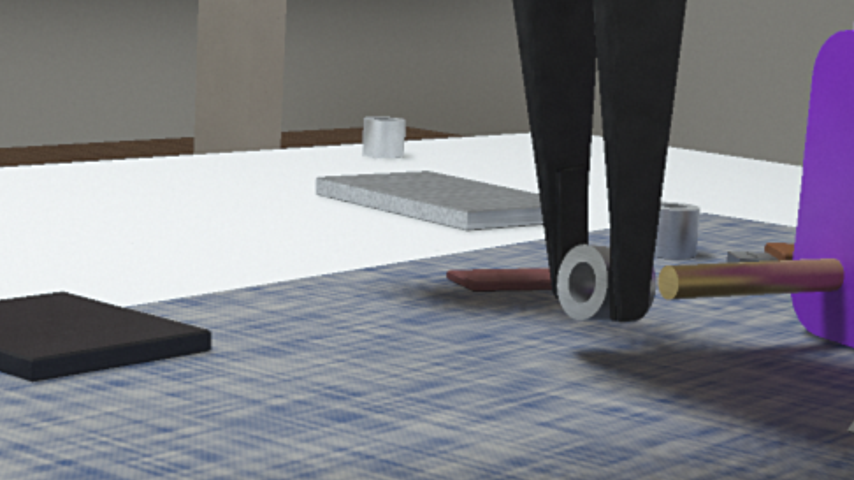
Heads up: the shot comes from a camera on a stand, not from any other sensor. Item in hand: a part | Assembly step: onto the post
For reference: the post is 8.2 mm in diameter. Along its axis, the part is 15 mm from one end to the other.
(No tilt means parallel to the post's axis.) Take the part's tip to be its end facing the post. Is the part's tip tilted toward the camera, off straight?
No.
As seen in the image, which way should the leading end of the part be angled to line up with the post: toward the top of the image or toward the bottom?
top
